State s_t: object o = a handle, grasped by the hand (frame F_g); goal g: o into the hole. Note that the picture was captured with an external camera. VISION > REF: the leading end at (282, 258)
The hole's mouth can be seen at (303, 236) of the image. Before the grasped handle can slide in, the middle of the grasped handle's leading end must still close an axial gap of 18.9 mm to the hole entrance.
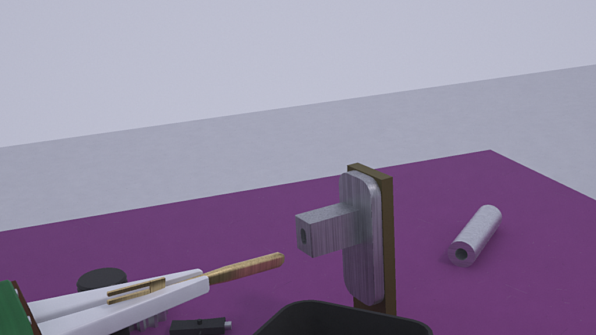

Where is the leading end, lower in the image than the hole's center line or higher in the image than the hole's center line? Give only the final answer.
Lower

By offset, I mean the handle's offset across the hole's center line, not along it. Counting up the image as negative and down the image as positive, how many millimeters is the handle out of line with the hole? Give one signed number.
+10 mm

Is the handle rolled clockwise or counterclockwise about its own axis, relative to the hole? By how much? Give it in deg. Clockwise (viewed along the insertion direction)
Unclear from this view: probably between 23.0° clockwise and 7.0° counterclockwise. A closer look or another angle would help.

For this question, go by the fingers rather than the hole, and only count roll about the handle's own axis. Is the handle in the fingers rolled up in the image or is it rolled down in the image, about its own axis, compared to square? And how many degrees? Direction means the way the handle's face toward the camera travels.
Hard to tell from this view: probably between 20.0° up and 10.0° down. I'd look again from closer, or from another side.

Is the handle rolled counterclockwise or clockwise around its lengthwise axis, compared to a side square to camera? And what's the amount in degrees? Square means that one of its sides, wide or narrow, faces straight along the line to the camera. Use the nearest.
Hard to tell from this view: probably between 38.0° clockwise and 8.0° clockwise. A closer look or another angle would help.

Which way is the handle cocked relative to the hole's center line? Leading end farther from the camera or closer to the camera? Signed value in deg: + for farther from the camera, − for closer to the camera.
+11.9

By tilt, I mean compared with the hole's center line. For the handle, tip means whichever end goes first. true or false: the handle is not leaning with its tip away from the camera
false

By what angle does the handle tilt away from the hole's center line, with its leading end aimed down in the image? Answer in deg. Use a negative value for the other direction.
+1.2

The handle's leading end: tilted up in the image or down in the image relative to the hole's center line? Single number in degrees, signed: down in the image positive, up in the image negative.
+1.2

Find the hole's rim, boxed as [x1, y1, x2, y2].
[300, 228, 306, 244]

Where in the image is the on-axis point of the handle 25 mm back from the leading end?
(253, 266)

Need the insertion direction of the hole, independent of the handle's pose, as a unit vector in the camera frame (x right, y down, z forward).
[0.86, -0.21, 0.46]

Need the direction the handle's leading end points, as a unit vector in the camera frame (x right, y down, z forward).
[0.76, -0.14, 0.63]

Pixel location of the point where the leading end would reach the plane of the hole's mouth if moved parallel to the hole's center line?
(306, 251)

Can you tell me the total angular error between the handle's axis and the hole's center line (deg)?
12.0

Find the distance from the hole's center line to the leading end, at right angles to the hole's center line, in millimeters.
11
